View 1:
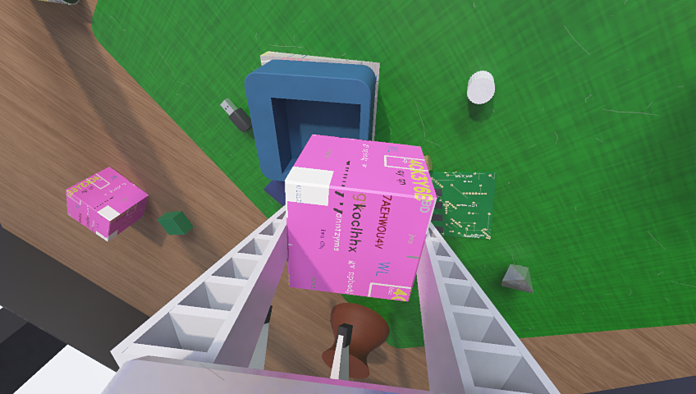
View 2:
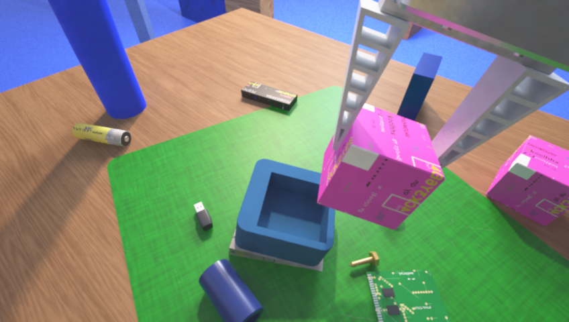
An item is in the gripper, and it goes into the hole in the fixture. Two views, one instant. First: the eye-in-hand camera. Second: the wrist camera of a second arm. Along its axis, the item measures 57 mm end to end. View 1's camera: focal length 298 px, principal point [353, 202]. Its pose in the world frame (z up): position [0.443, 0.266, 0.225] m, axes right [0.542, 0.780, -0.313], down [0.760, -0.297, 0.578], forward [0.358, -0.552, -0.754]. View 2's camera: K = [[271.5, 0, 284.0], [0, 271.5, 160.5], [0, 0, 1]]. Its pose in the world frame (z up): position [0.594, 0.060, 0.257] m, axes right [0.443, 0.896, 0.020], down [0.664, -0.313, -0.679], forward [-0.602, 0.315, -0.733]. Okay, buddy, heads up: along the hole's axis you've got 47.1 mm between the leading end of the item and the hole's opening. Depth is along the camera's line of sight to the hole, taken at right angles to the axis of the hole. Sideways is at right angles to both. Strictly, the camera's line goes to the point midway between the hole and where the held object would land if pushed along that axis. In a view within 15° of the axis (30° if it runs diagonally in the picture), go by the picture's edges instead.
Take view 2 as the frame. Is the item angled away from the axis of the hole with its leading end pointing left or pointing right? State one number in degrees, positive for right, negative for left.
-1.7

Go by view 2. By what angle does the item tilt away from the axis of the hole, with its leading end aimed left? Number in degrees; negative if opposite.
1.7

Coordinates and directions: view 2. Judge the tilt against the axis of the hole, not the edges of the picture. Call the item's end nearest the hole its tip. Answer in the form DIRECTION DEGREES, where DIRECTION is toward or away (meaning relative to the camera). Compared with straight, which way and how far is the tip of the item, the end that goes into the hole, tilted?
toward 7.4

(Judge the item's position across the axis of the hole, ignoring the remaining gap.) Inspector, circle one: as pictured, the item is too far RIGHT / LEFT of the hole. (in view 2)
Right

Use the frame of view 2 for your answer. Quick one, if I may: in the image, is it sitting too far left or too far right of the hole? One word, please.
right

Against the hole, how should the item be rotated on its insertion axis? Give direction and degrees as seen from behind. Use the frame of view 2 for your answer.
Anticlockwise 3.0°

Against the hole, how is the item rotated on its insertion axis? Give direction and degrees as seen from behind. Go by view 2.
Clockwise 3.0°
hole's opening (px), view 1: [317, 142]
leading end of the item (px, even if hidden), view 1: [360, 187]
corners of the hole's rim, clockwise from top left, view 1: [270, 97], [360, 104], [357, 182], [282, 174]
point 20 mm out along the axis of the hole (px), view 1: [310, 156]
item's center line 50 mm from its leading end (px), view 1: [354, 238]
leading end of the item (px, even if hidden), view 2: [355, 188]
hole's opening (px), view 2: [296, 204]
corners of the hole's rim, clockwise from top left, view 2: [271, 171], [330, 187], [326, 243], [256, 225]
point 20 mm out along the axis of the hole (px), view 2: [301, 192]
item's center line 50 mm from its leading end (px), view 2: [387, 141]
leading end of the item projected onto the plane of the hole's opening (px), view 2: [336, 217]
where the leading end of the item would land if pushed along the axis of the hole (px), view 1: [369, 150]
